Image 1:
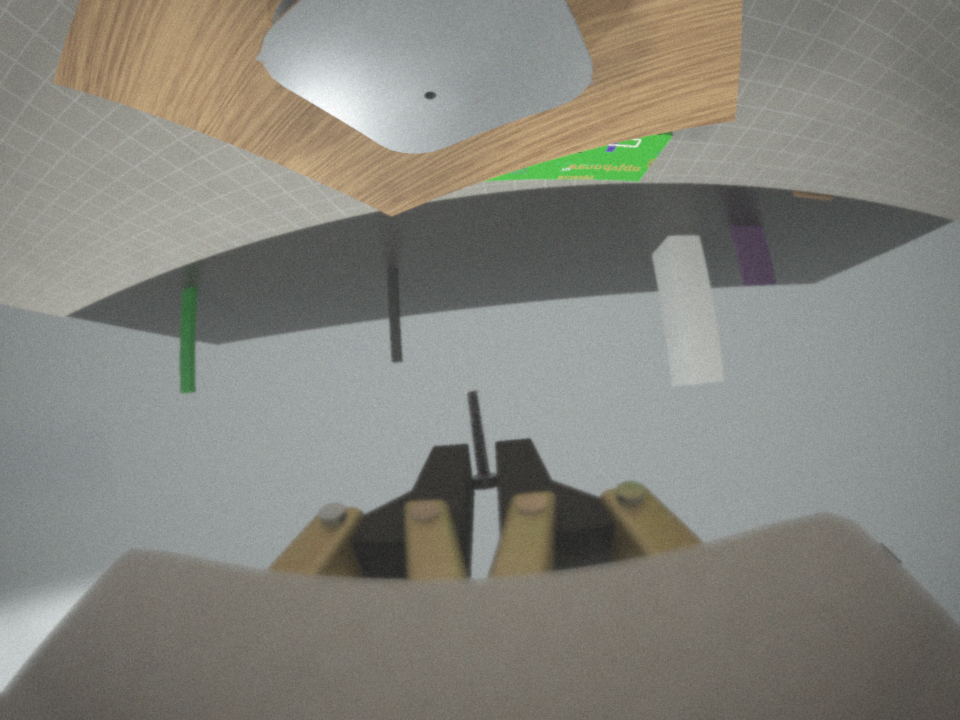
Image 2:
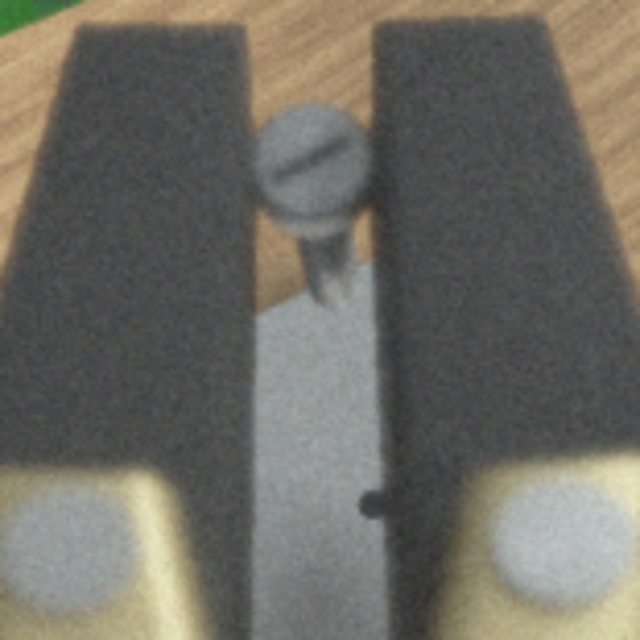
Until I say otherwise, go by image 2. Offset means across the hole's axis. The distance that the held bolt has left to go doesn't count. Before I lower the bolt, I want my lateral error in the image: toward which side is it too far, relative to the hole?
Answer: The left.
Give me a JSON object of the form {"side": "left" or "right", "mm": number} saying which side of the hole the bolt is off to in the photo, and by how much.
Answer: {"side": "left", "mm": 4.5}
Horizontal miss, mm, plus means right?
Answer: -4.5 mm
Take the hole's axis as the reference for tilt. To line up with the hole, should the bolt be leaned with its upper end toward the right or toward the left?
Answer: Its upper end should be leaned toward the right.
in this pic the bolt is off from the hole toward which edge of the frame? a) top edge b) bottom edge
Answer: a
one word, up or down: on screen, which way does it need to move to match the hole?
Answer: down
